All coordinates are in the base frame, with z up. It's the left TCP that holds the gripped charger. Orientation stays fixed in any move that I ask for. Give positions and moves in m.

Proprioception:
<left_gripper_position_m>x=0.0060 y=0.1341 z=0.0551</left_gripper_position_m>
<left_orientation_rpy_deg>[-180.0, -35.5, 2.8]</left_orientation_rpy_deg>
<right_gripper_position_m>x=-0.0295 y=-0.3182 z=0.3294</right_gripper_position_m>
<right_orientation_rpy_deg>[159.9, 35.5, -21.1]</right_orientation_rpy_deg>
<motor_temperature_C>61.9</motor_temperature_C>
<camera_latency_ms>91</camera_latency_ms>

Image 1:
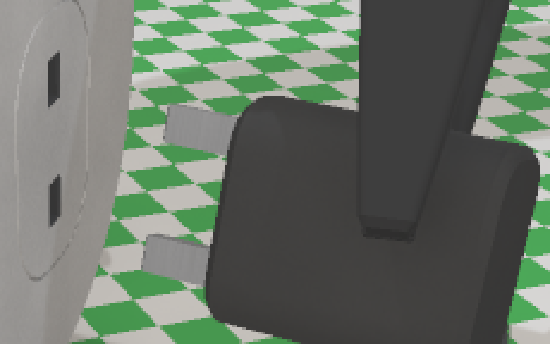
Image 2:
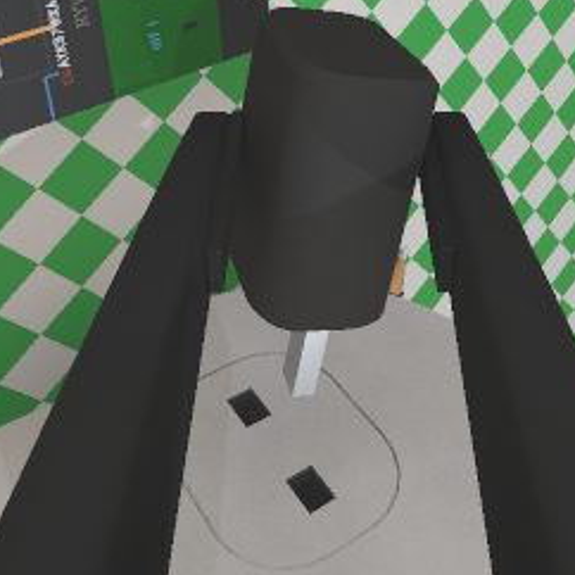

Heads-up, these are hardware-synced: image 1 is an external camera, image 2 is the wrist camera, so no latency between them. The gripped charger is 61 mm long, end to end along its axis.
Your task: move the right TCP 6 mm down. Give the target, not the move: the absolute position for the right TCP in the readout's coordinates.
x=-0.0295 y=-0.3182 z=0.3234
